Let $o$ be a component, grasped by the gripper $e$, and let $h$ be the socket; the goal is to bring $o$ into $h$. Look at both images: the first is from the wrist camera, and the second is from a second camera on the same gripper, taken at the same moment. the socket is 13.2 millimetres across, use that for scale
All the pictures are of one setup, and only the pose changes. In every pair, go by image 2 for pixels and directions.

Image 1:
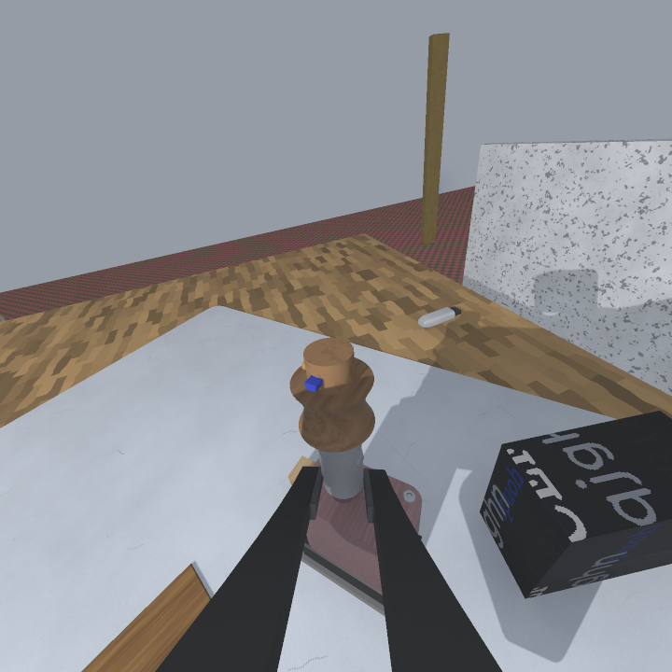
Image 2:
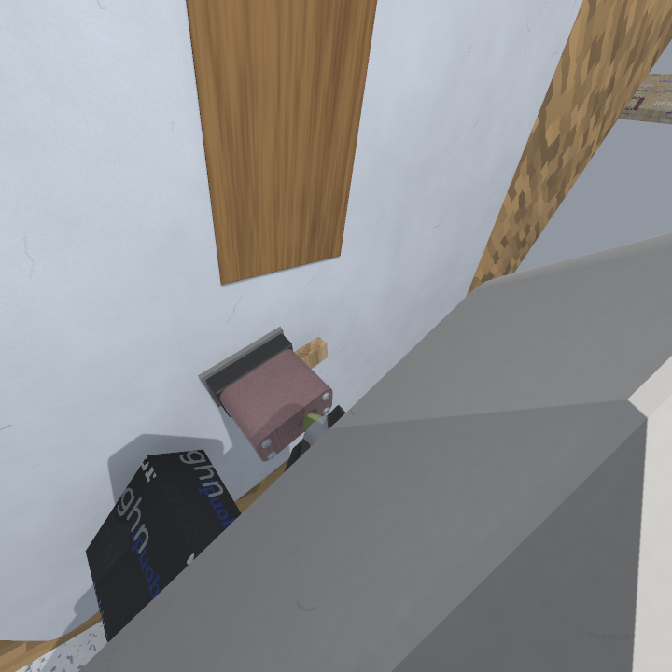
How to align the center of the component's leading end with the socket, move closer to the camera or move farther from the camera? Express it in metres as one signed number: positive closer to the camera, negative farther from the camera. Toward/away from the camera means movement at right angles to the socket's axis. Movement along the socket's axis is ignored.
-0.0004
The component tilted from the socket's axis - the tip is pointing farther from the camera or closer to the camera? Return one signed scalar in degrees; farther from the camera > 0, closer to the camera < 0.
0.1
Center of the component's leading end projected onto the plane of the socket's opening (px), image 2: [307, 417]

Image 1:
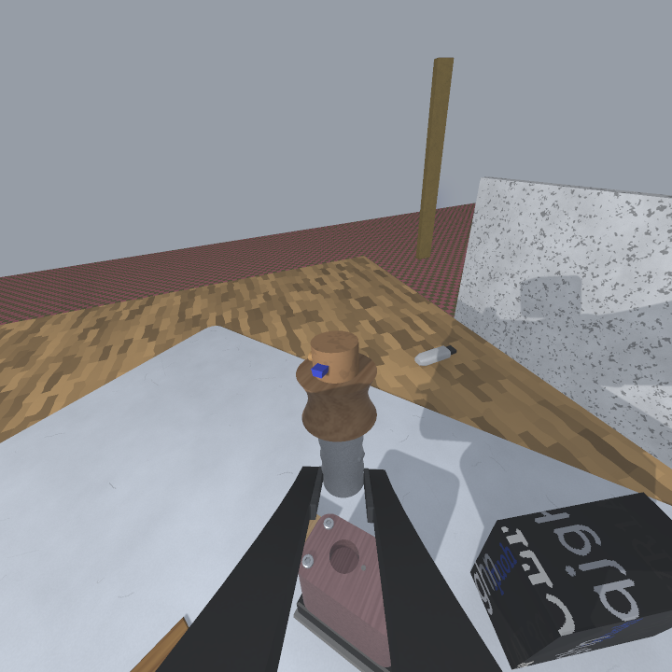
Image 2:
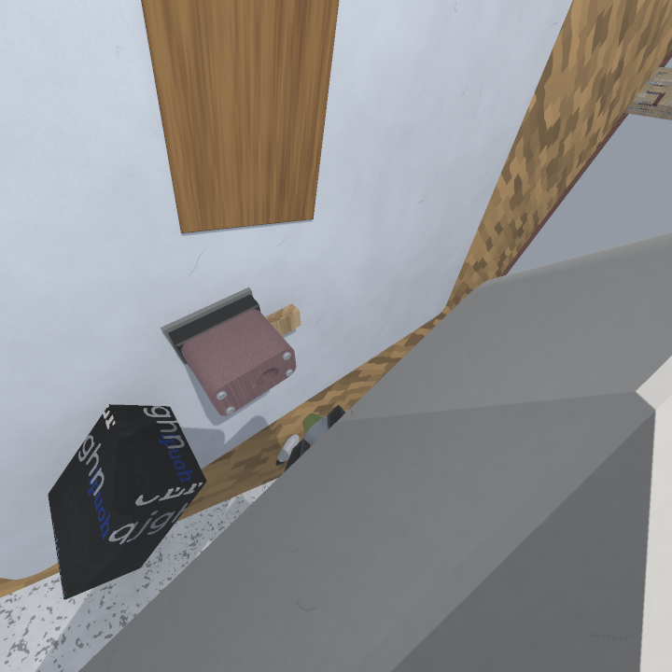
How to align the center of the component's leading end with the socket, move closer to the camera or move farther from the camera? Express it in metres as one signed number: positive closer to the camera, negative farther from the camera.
0.0116
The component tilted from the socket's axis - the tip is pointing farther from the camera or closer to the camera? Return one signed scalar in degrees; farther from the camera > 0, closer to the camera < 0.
-3.0
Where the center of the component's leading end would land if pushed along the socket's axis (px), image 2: [278, 381]

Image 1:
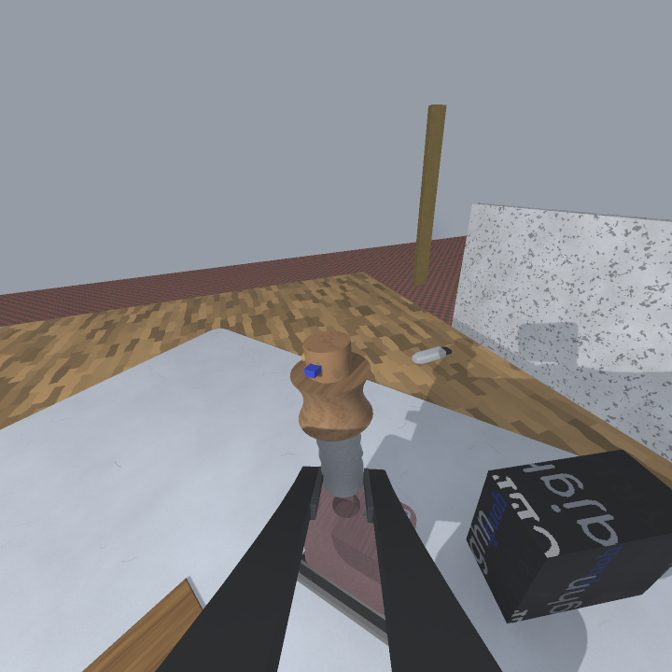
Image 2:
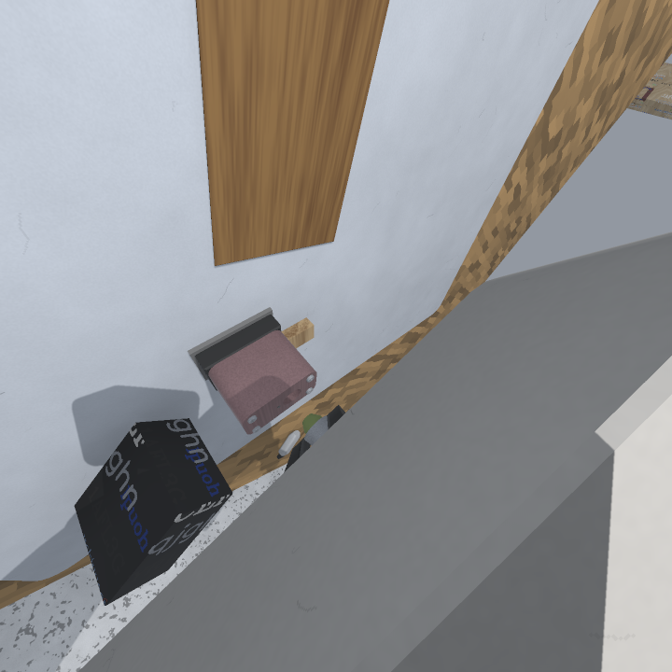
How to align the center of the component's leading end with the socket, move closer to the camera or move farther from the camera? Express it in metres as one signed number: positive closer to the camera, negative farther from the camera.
-0.0056
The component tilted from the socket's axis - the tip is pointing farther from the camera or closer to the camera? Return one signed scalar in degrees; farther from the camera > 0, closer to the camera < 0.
2.6
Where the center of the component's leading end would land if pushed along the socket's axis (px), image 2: [289, 395]
